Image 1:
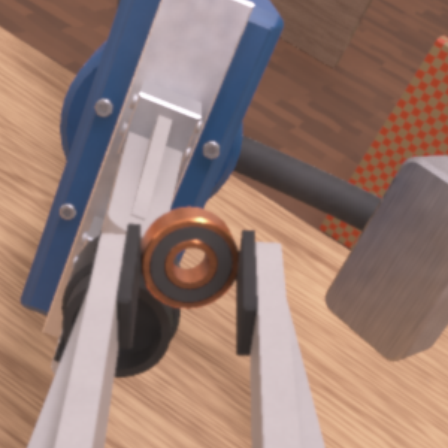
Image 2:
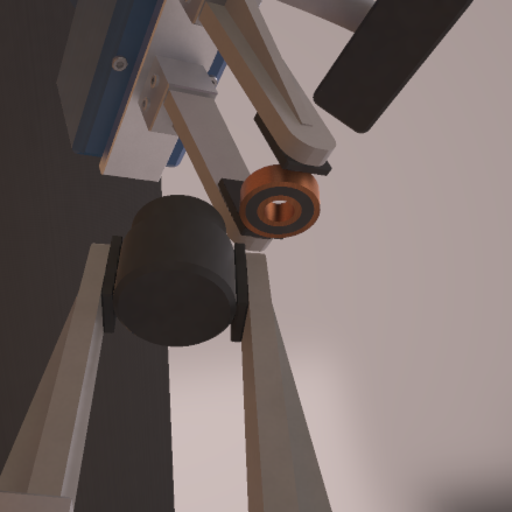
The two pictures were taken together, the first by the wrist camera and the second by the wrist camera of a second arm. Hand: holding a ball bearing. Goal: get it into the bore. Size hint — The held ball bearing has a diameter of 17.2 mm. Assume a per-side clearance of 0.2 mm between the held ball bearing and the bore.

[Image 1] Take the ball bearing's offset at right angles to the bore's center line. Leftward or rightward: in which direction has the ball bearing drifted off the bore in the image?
Rightward
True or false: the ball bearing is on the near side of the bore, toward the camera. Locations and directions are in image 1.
True
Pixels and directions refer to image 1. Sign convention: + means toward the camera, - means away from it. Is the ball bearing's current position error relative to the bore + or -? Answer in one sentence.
The error is +.
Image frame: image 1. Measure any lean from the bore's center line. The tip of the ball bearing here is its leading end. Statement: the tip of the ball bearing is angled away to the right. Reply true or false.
false
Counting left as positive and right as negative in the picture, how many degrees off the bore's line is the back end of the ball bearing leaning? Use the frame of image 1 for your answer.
-8°
